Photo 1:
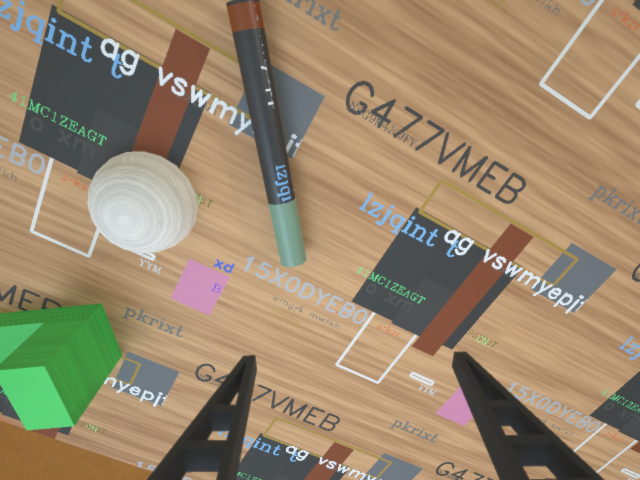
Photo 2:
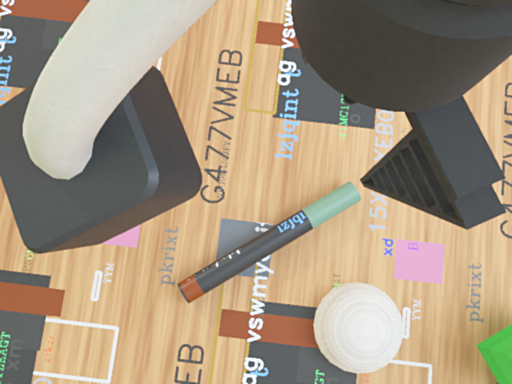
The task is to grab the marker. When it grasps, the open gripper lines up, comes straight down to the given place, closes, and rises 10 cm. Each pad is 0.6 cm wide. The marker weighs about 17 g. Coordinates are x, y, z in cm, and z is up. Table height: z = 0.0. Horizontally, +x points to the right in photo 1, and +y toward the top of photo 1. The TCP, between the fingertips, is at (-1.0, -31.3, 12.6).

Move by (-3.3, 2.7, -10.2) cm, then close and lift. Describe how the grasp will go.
The fingers miss it, and close on air.
